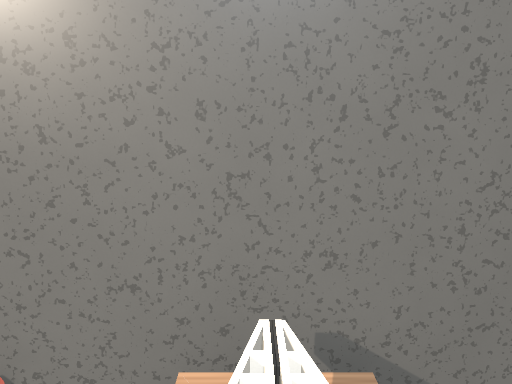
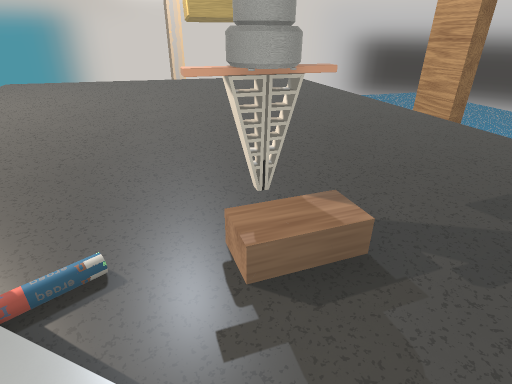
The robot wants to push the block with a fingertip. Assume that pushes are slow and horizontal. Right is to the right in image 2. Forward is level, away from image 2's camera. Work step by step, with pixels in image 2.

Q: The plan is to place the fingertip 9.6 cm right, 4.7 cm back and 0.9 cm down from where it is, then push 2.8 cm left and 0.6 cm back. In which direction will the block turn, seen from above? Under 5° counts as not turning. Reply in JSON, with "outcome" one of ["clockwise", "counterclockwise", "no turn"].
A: Center of mass: (296, 231)
Path: (376, 222) to (344, 225)
The line of the push goes through the center of mass.
That leaves almost no lever to turn it.
Answer: {"outcome": "no turn"}
